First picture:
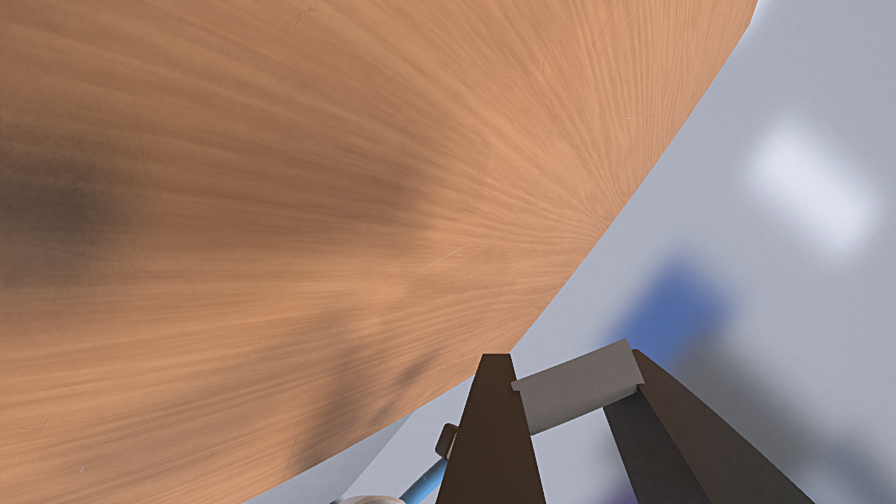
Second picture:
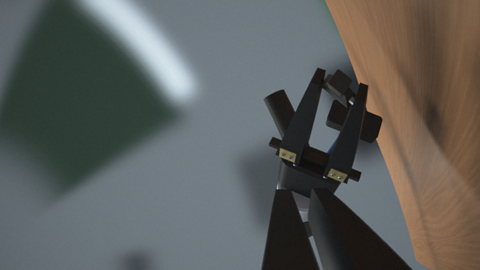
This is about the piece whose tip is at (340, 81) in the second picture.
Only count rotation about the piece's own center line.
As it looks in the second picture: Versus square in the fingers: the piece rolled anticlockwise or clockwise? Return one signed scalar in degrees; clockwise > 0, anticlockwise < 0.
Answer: 19
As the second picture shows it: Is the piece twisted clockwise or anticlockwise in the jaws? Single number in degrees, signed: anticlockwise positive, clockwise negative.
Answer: -19
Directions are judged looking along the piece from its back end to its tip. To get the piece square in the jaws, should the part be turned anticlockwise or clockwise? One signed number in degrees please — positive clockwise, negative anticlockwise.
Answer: 19
